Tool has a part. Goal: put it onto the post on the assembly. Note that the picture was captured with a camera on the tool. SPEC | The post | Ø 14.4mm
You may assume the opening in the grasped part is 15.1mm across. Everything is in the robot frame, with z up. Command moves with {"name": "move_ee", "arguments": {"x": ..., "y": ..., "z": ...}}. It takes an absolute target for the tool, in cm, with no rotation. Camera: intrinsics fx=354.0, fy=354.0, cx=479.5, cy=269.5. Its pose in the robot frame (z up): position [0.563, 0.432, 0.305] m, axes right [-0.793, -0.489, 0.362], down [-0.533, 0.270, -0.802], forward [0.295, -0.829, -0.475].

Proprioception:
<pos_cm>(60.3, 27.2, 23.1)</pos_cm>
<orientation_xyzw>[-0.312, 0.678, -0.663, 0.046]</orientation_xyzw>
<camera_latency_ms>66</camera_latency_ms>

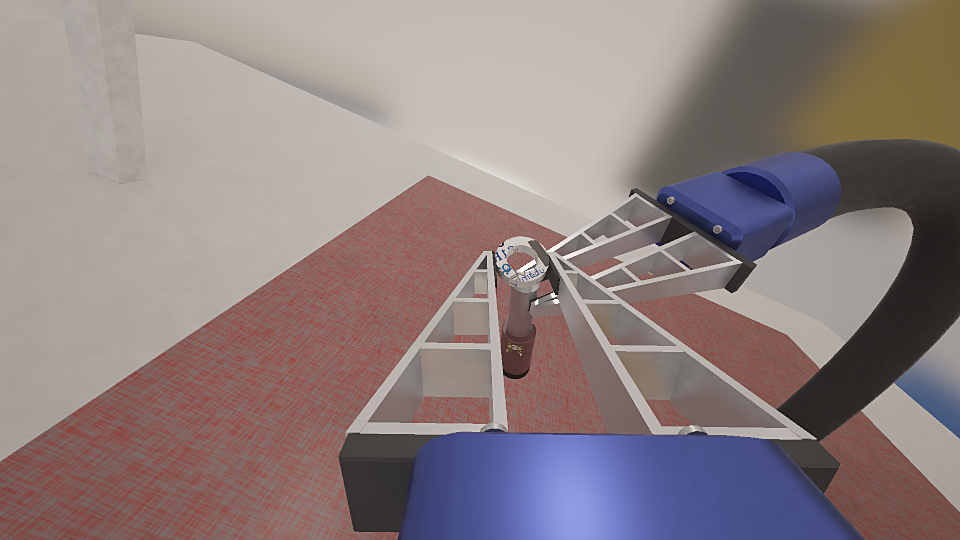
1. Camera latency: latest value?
66 ms

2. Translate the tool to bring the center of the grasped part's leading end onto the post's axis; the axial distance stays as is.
{"name": "move_ee", "arguments": {"x": 60.0, "y": 27.2, "z": 23.2}}
